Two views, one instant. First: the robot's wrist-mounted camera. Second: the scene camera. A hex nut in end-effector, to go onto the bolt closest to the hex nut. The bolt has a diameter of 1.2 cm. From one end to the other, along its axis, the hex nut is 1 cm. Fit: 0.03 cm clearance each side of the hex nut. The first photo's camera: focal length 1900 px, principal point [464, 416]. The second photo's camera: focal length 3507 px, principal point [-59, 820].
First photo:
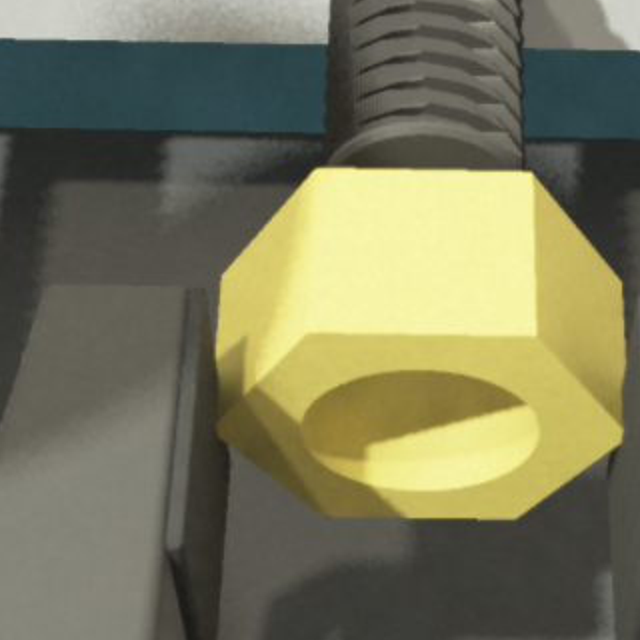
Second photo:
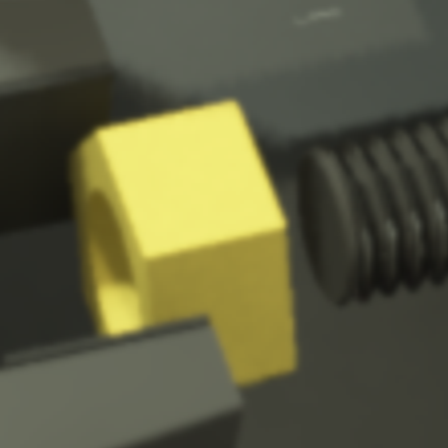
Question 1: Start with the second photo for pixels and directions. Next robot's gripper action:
It's lined up and straight, so push it straight on.
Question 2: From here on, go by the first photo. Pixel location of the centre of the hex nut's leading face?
[422, 274]
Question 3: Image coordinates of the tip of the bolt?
[423, 195]
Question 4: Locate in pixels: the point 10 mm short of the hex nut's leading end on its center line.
[420, 429]
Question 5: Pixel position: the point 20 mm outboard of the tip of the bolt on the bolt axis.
[419, 503]
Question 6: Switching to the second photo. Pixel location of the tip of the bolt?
[321, 229]
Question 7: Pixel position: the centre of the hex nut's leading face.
[248, 245]
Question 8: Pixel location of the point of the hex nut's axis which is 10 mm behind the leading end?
[116, 275]
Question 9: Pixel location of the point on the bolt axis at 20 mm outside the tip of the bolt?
[56, 288]
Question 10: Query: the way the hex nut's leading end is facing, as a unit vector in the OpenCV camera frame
[0.96, -0.24, 0.14]
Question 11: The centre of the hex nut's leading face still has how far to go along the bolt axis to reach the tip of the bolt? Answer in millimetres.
6 mm
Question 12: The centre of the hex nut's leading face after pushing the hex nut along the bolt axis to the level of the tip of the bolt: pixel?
[321, 229]
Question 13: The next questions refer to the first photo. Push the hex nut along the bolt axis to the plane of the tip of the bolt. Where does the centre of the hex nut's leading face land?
[423, 195]
